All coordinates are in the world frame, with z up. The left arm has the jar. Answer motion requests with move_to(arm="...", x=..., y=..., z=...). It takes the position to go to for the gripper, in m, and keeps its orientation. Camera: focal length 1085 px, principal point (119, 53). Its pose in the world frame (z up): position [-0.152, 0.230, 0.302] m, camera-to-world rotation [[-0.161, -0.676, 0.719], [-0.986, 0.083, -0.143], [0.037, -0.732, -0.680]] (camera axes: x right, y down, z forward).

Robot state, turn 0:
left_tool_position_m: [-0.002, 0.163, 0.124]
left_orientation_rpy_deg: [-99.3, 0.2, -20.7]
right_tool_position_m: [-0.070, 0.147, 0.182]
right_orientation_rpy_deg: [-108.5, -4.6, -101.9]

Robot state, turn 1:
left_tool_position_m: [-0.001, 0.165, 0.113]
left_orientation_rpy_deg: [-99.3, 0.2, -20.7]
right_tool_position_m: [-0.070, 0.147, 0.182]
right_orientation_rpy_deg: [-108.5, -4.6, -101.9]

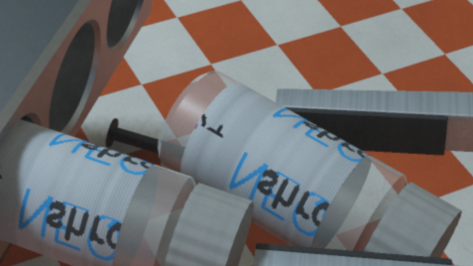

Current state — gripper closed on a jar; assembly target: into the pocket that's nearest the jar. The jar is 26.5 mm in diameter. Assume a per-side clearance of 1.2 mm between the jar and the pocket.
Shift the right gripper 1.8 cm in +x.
move_to(arm="right", x=-0.052, y=0.147, z=0.182)
